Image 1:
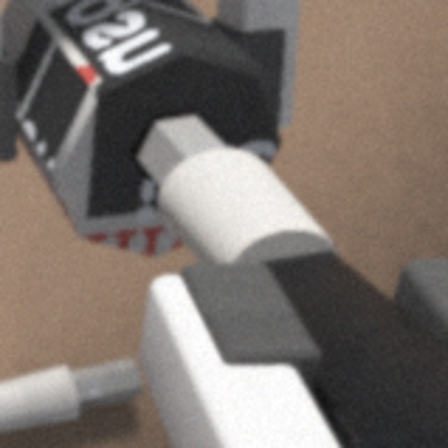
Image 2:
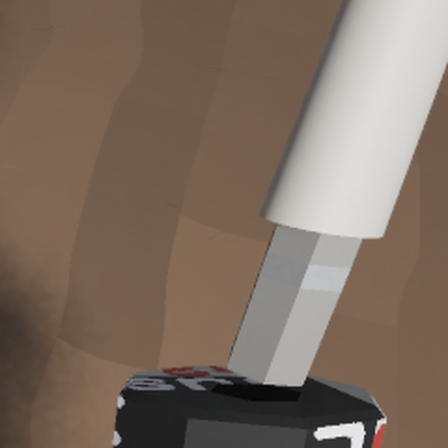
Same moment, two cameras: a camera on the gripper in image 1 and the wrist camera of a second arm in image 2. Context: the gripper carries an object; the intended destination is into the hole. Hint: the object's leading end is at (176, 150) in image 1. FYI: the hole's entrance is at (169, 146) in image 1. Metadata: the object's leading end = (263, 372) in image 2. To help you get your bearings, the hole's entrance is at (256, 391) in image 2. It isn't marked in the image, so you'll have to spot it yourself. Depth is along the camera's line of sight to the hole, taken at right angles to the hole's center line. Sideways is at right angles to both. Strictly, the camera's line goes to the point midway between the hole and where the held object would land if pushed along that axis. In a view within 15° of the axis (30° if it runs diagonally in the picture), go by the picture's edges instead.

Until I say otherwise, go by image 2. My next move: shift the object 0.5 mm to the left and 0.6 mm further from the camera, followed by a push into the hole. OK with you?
Not yet. Tilt the object's back end 10° to the left and 6° further from the camera, pivoting on its tip. Turn it 7° clockwise, as seen from its back end. Then make that move, and guide it straight in.
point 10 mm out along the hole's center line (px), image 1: (196, 178)
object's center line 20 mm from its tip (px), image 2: (323, 216)
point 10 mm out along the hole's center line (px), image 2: (268, 315)
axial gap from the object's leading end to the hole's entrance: 2.8 mm
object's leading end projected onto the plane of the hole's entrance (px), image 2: (260, 393)
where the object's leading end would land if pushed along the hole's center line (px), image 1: (168, 141)
